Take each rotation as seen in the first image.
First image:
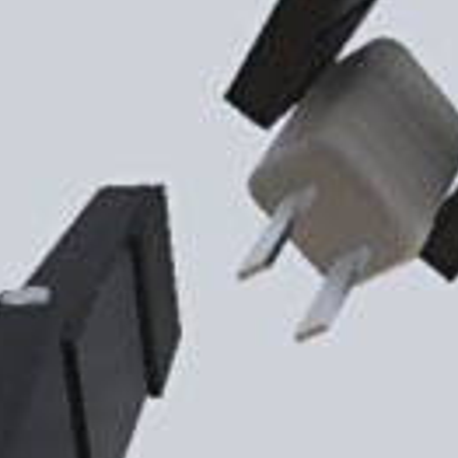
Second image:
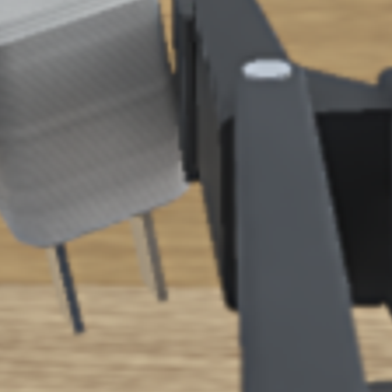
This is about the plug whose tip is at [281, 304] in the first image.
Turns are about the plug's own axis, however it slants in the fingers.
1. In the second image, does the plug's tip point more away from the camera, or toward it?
Away
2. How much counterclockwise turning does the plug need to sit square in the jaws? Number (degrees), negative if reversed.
19.9
